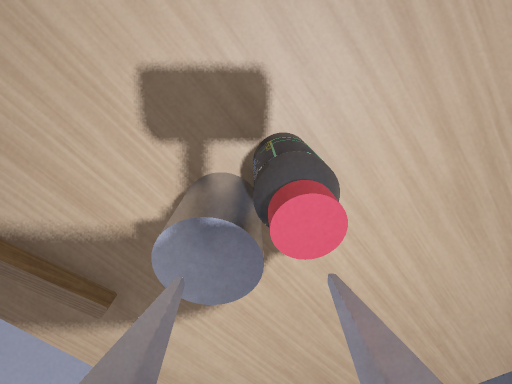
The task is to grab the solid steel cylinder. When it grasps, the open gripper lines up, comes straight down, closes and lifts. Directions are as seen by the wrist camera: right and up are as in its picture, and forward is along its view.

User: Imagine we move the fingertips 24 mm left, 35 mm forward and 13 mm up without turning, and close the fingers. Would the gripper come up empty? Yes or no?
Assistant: No

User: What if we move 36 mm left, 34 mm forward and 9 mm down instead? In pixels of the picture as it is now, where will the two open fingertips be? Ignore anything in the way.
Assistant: (142, 273) and (250, 271)

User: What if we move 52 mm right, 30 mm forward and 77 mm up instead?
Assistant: (288, 129) and (399, 127)

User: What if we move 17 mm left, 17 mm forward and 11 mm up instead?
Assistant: (163, 246) and (286, 243)

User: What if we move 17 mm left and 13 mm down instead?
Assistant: (147, 308) and (291, 305)
